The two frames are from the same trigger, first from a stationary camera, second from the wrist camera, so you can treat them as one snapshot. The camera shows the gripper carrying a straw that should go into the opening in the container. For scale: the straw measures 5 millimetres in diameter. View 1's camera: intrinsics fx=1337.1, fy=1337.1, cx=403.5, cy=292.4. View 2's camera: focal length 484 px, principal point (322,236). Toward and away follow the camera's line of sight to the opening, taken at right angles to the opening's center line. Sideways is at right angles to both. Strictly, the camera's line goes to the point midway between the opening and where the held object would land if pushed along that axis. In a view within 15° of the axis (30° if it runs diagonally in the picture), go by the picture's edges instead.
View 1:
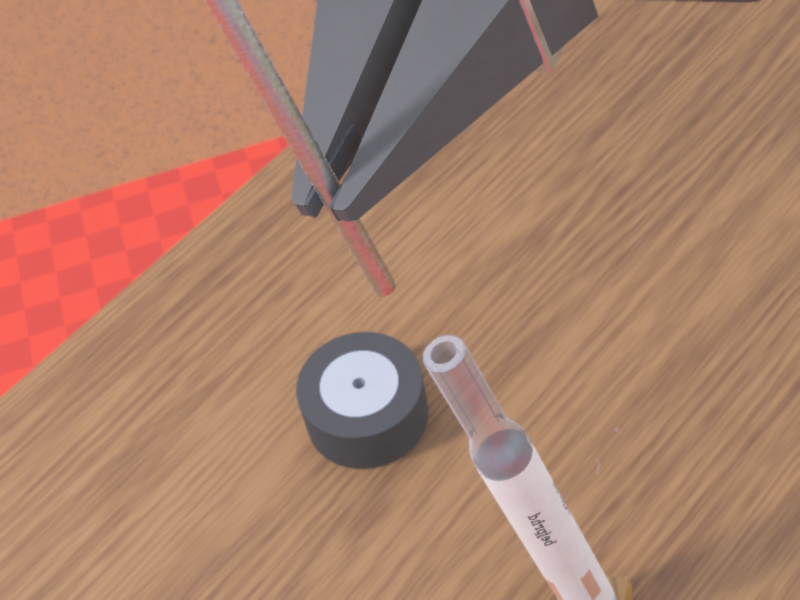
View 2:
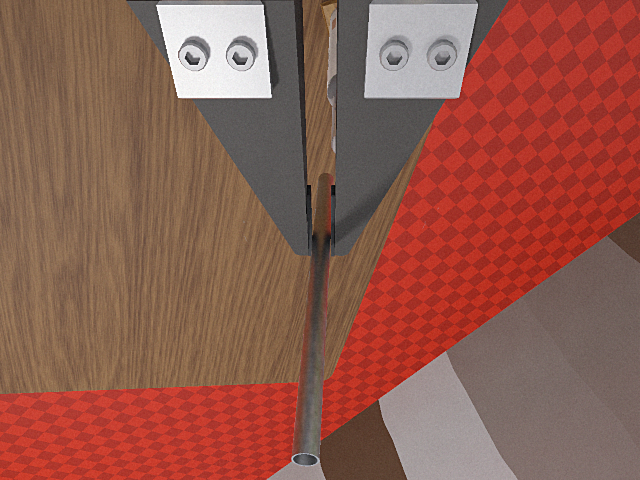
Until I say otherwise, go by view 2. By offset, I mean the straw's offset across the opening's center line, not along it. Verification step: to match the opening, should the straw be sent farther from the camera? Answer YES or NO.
YES

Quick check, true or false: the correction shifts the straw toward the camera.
False

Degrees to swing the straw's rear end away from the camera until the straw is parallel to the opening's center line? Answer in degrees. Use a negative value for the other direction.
2.3

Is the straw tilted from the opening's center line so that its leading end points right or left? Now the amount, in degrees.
Right, 1.1 deg

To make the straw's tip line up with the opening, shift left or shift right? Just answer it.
Right

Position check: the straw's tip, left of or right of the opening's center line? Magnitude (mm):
Left, 6.5 mm
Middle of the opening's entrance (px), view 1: (443,352)
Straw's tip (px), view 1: (385,288)
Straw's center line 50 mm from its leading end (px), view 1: (287,117)
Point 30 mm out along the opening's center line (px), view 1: (394,268)
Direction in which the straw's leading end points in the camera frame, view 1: [0.36, 0.65, 0.67]
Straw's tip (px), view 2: (325,179)
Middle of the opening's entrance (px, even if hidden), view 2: (345,145)
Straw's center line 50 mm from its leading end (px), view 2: (317,297)
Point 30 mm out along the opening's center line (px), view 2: (346,198)
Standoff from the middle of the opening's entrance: 21.2 mm
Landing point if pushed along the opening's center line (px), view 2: (327,143)
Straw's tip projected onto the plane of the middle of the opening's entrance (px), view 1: (420,345)

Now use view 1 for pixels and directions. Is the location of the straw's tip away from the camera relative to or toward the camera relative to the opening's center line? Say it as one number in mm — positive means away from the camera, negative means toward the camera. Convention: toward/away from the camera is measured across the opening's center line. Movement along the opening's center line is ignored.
5.3

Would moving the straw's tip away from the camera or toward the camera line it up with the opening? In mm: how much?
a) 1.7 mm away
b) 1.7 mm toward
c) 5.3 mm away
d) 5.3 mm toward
d
